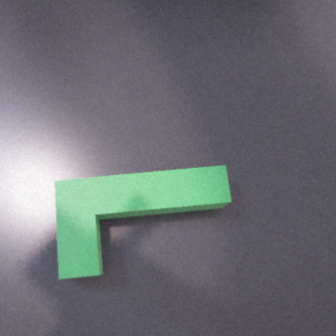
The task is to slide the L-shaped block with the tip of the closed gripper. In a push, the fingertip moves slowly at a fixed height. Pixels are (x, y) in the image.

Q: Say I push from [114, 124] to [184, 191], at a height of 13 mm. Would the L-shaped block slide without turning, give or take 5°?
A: No.
